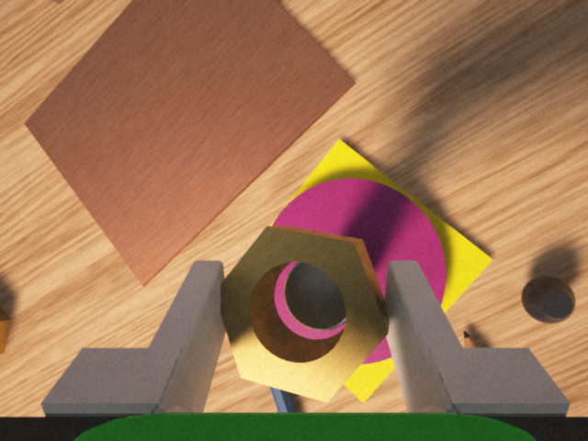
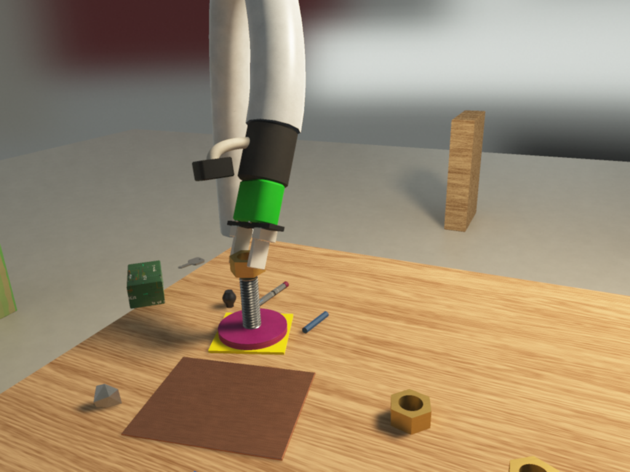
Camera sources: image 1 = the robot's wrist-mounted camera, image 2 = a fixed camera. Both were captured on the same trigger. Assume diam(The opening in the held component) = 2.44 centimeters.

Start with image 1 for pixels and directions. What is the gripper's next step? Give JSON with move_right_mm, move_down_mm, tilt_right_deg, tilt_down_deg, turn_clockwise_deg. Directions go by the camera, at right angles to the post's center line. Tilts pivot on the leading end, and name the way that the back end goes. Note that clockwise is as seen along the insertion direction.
{"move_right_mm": 0.0, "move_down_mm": 0.0, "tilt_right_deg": 0, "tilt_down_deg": 0, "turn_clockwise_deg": 0}
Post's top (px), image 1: (318, 293)
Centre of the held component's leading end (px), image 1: (314, 297)
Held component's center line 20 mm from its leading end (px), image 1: (296, 311)
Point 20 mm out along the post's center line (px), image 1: (302, 306)
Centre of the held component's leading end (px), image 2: (248, 271)
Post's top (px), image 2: (248, 276)
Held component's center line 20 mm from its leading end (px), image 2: (246, 256)
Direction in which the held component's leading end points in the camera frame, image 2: [0.02, 0.93, 0.36]
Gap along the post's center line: 7 mm
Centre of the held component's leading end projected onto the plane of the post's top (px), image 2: (248, 276)
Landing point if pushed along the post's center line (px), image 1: (318, 293)
